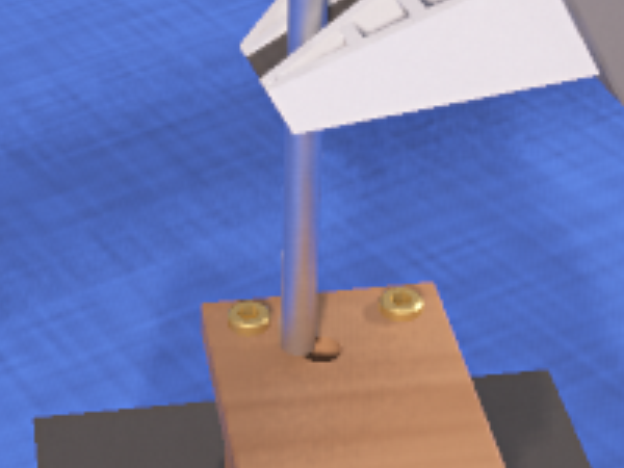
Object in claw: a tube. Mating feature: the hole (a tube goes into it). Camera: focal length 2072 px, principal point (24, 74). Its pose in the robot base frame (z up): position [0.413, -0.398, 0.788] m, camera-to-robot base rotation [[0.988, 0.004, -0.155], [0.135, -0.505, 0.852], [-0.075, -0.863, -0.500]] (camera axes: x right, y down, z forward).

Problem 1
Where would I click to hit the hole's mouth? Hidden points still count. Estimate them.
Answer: (320, 349)
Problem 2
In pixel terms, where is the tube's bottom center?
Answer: (297, 344)
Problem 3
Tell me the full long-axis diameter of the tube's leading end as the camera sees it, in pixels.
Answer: 36 px
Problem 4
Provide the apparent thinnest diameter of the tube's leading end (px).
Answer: 22 px
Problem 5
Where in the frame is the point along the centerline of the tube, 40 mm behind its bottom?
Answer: (305, 66)
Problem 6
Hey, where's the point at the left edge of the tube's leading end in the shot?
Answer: (279, 343)
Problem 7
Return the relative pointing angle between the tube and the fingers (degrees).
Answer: 62.0°
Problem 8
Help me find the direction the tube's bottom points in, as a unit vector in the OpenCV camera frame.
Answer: [0.04, 0.86, 0.50]
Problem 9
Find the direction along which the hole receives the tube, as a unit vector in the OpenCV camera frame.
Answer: [0.07, 0.86, 0.50]
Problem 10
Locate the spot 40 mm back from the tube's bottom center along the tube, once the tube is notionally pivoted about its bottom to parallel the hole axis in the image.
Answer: (294, 66)
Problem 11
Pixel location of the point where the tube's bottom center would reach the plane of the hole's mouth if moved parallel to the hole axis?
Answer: (297, 352)
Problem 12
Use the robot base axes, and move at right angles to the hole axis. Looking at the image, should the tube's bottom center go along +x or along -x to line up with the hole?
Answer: +x
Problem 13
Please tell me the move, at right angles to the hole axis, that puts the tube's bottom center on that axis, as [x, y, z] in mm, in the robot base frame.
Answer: [2.9, 0.8, 0.0]
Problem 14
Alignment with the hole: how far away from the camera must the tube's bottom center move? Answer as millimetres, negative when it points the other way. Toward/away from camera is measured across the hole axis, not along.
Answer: 1
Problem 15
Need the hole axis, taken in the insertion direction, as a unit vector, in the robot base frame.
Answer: [0.00, 0.00, -1.00]
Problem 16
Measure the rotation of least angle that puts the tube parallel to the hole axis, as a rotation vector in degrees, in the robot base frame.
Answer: [0, -2, 0]
